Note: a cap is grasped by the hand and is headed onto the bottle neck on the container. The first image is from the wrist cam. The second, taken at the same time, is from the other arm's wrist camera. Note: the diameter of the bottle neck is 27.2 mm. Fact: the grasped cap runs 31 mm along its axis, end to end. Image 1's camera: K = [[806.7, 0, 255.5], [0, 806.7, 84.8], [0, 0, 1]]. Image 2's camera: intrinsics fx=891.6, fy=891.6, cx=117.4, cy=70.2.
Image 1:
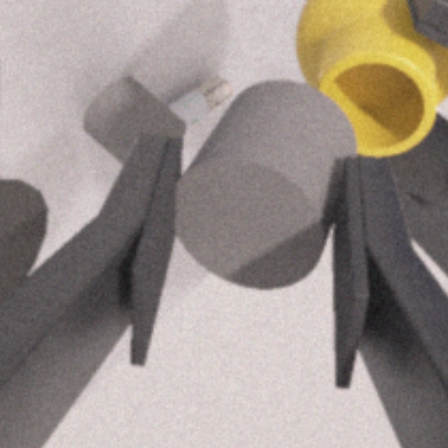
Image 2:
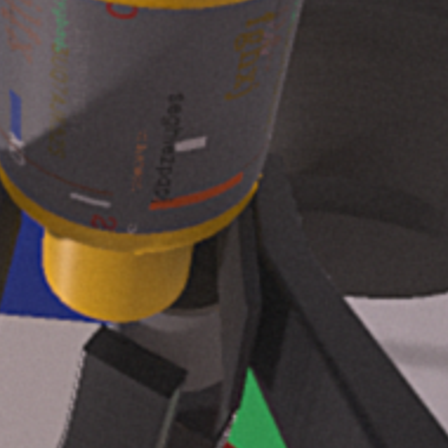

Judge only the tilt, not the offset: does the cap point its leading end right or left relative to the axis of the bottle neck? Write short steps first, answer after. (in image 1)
Leading end at (289, 140)
30 mm back along its center line: (247, 222)
If it were straight, that would be at (266, 224)
The difference has a component of 18.8 px left
At about 5.25 px/mm, that's 18.8 / 5.25 = 3.6 mm
Its rear end leans asin(3.6 / 30) = 7° that way, so its leading end points right
=> right
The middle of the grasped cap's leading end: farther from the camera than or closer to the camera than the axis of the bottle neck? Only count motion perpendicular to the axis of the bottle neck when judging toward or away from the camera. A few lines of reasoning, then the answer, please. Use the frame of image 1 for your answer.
Image 1: leading end at (289, 140), bottle neck at (374, 106)
Image 2: leading end at (183, 249), bottle neck at (115, 262)
Let g be the gap along the axis, d the offset away from image 1's camera, and s the offset to the right in image 1
s ≈ -17.1 mm
In image 1 it looks 9.5 mm out along the axis: 0.5 g + 0.86 d + 0.08 s = 9.5
In image 2 it looks 13.6 mm across the axis (right is positive): 0.92 d - 0.4 s = 13.6
Solving: g = 9.1 mm, d = 7.3 mm
=> farther
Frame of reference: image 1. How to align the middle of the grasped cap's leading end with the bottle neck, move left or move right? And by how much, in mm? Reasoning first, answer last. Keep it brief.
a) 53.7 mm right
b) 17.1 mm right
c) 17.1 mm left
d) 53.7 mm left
Leading end at (289, 140), bottle neck at (374, 106)
Gap along the axis ≈ 9.1 mm
Pushed straight on, it lands at (294, 119)
Its miss has a component of 75.3 px left
Scale that way ≈ 4.41 px/mm
Offset = 75.3 / 4.41 = 17.1 mm
=> b
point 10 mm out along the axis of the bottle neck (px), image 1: (371, 129)
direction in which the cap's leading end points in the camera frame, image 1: [0.30, -0.47, 0.83]
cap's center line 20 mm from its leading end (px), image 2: (180, 301)
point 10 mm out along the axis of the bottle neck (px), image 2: (112, 295)
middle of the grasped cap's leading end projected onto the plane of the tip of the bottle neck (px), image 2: (189, 219)
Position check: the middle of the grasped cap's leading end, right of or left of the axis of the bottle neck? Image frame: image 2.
right
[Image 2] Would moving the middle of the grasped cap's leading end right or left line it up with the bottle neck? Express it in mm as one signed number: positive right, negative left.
-12.9
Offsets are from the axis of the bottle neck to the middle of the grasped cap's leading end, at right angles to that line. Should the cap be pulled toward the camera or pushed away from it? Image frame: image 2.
pulled
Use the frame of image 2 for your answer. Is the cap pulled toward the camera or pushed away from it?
pushed
